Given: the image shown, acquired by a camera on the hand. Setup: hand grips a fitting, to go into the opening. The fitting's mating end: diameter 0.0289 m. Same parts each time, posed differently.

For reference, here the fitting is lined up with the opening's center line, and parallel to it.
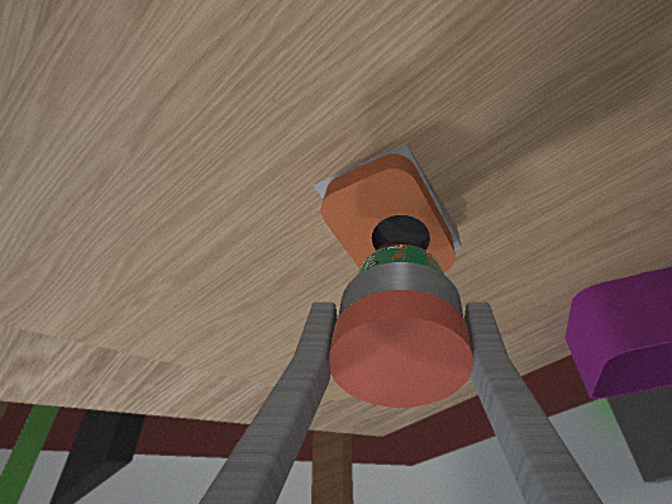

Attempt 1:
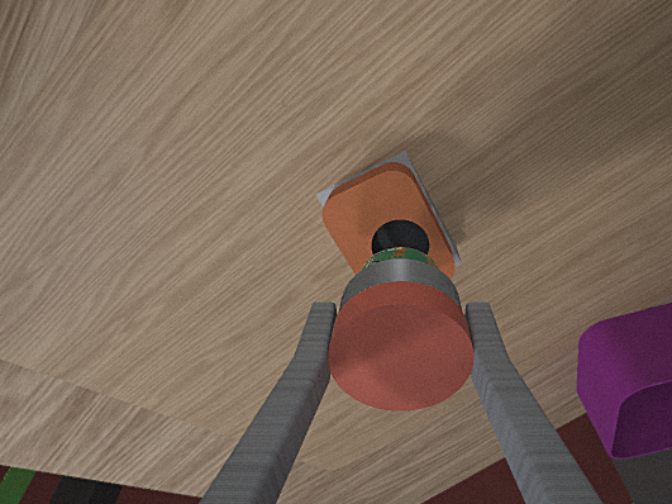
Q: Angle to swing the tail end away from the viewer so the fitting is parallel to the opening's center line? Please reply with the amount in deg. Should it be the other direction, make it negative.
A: -5

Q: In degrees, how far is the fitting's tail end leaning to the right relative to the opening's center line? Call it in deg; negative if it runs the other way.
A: 1

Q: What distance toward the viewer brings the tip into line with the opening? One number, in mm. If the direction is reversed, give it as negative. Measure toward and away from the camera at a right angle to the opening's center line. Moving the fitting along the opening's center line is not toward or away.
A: 3.7

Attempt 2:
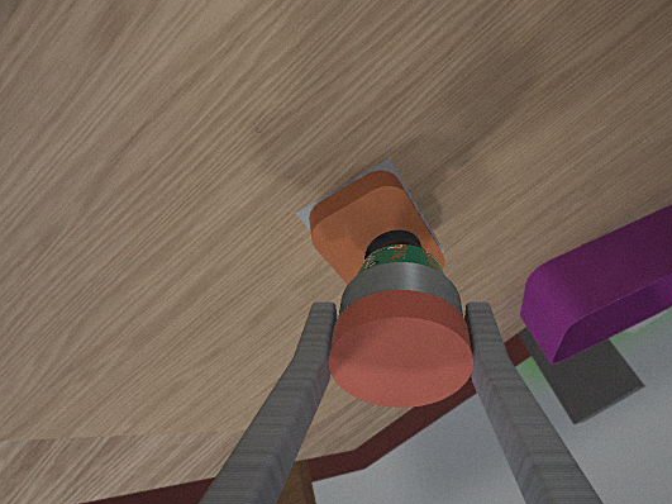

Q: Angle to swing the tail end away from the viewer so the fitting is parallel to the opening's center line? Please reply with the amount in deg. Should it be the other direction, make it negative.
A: 4

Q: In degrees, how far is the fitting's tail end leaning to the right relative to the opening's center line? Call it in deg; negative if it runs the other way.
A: -14

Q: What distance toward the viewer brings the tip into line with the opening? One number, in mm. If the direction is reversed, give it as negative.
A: -5.9

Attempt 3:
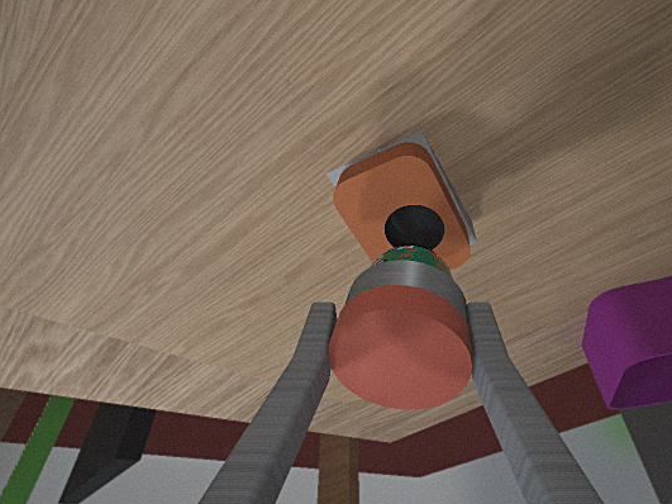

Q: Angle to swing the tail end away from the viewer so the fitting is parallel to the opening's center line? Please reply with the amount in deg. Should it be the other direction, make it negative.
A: 2

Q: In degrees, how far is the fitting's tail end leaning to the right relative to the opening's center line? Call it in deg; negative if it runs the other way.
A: -4

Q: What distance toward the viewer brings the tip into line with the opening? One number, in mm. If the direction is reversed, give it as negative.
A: 9.4

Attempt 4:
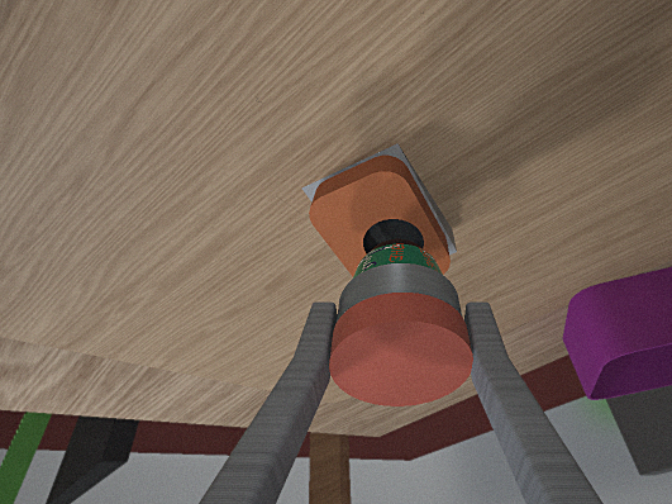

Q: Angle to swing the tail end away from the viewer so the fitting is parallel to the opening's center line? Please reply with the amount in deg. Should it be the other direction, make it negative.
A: -1

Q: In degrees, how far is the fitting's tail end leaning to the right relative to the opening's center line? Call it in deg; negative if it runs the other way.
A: 1

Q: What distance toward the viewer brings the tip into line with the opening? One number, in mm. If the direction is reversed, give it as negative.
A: 1.6

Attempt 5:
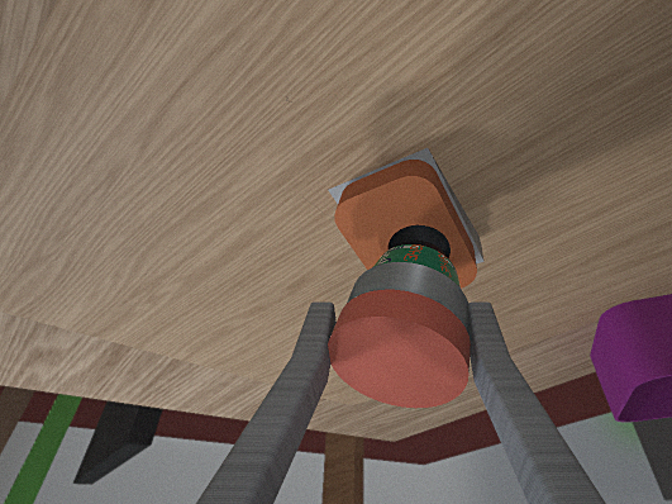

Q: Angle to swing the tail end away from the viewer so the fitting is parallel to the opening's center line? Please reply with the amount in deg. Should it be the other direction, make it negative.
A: -1

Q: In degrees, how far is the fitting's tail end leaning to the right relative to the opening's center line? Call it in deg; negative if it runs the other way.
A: -7

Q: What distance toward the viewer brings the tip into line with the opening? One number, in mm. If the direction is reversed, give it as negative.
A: 3.0
